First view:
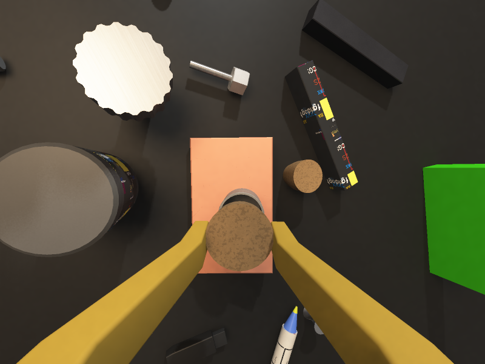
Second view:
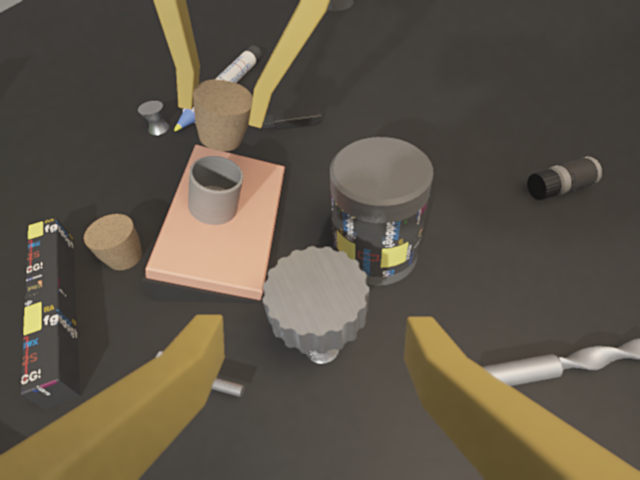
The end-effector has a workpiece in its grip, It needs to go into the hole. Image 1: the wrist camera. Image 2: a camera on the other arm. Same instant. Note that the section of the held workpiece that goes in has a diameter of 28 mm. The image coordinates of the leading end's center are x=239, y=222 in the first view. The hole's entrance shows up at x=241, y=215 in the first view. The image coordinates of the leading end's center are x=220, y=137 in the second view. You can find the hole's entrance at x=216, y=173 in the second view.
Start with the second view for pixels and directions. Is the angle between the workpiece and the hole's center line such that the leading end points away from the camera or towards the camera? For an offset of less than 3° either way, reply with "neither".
neither

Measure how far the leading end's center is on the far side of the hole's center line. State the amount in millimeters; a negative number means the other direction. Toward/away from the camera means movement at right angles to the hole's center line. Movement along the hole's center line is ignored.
-2.3

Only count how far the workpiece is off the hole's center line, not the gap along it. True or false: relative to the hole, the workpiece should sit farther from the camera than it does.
True
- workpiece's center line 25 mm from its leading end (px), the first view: x=239, y=237
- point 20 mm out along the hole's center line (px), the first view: x=240, y=222
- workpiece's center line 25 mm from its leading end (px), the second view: x=223, y=98
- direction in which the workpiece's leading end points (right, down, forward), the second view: [-0.24, 0.61, 0.76]
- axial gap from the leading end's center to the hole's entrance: 29.3 mm
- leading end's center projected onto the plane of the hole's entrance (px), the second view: x=216, y=175
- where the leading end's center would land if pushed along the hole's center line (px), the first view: x=241, y=212
